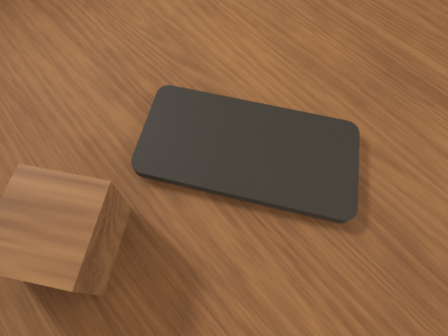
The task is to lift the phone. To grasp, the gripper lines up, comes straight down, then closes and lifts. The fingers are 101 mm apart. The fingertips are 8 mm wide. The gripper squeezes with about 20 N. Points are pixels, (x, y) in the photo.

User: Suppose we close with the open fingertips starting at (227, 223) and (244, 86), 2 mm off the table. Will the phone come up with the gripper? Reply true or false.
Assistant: true
